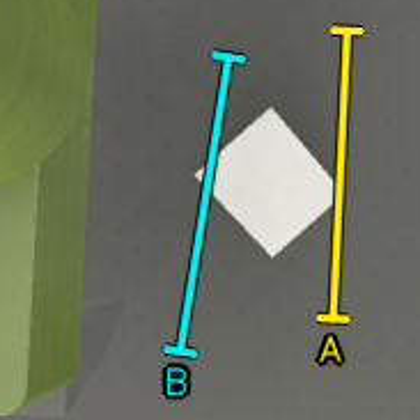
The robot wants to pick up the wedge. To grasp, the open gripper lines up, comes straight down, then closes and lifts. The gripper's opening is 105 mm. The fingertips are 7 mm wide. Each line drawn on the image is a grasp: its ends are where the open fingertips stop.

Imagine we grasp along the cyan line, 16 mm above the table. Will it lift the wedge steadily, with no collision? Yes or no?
No
